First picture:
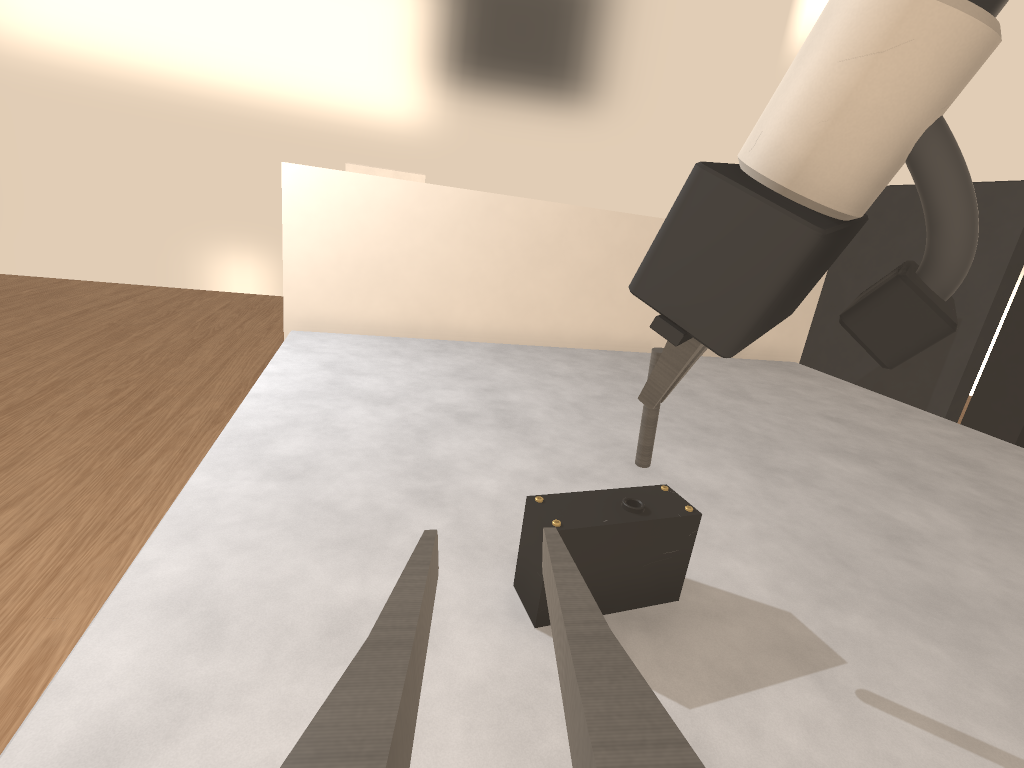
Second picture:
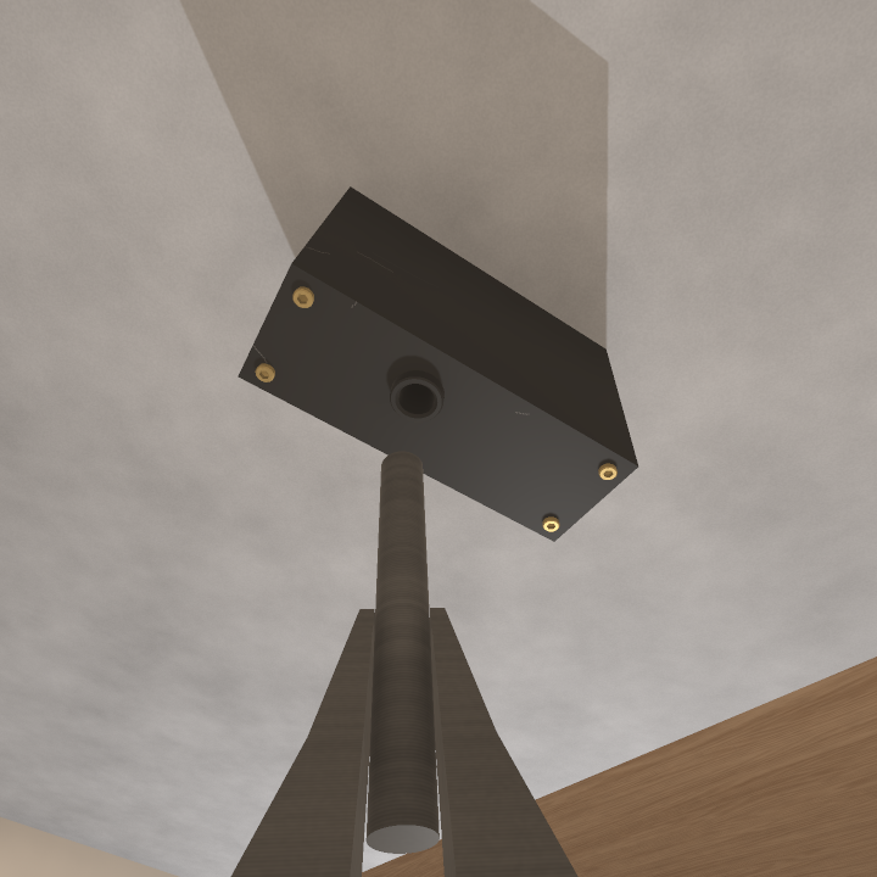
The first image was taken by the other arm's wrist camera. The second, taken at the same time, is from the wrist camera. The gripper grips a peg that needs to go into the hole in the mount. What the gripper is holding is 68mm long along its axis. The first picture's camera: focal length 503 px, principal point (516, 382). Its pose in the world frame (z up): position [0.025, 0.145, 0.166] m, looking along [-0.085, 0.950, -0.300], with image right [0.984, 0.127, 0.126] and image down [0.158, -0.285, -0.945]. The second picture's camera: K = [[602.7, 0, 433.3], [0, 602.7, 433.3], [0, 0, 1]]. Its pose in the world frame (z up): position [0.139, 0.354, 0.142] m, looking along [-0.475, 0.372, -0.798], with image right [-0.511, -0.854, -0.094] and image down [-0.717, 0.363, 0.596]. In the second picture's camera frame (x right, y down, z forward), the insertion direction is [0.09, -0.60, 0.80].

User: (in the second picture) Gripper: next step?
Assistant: Tilt the peg's rear end 7.9° left, pivoting on its tip. Then push it straight in.
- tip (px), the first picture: (642, 463)
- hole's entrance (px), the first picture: (633, 502)
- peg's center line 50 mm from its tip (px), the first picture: (655, 382)
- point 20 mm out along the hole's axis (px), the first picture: (640, 471)
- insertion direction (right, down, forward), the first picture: [-0.13, 0.95, 0.30]
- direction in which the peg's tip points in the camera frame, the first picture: [-0.03, 0.92, 0.40]
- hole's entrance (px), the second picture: (416, 400)
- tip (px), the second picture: (402, 467)
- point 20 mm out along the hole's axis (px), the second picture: (405, 452)
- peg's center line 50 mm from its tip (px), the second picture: (402, 697)
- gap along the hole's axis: 25.0 mm
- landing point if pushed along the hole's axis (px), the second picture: (416, 400)
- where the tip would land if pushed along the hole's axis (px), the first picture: (633, 502)
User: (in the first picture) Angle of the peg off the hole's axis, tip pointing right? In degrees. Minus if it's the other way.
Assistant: 3.1
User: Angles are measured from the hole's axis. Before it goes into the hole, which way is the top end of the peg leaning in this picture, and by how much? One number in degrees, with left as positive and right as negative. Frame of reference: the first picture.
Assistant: 3.1°
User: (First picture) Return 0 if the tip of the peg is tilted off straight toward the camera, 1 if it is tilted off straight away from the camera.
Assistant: 1
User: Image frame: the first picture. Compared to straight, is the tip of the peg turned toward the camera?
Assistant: No
